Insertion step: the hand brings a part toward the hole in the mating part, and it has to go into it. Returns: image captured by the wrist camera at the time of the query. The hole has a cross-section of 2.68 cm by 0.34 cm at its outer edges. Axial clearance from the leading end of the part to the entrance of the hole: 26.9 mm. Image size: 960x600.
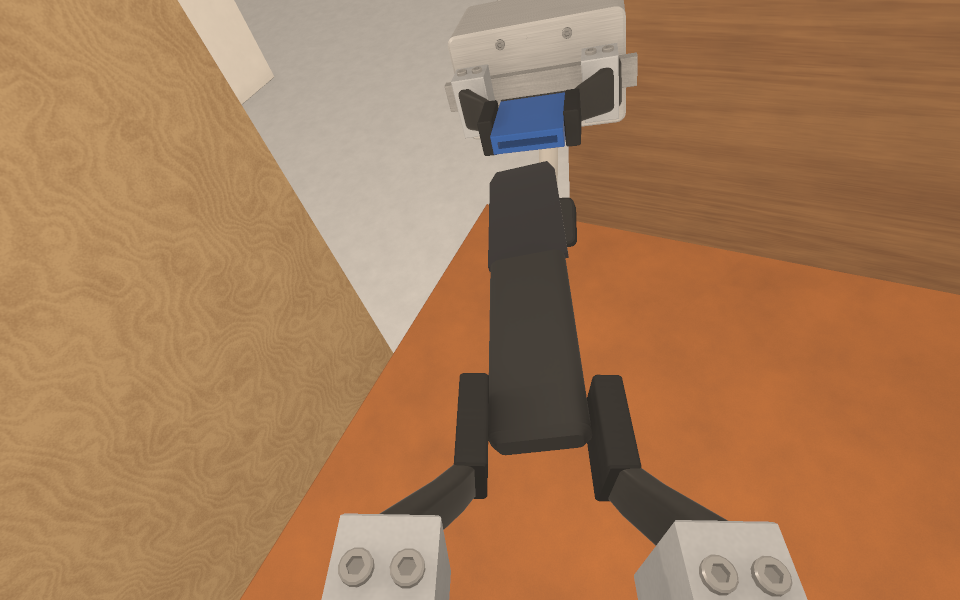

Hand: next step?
Swing the part's back end 7° to the left and 2° further from the camera, pivoting on its tip. Turn it 3° clockwise, as seen from its back end. Move the part 3.4 mm further from the camera. Then guide it straight in.
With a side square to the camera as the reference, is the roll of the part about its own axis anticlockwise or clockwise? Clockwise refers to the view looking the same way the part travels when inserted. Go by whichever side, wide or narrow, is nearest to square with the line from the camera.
Anticlockwise
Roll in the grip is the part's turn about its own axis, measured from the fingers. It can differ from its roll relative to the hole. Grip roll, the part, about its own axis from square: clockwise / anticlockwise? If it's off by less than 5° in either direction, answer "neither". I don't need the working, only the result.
Anticlockwise
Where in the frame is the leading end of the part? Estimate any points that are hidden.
[521, 167]
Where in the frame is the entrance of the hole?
[527, 142]
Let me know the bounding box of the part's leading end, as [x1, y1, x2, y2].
[496, 160, 547, 174]
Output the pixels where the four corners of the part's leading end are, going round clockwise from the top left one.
[496, 172], [547, 160], [547, 163], [496, 174]
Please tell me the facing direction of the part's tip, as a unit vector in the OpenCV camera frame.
[0.02, -0.72, 0.70]
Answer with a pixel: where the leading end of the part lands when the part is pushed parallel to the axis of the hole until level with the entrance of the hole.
[527, 135]
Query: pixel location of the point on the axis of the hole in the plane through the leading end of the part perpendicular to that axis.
[521, 175]
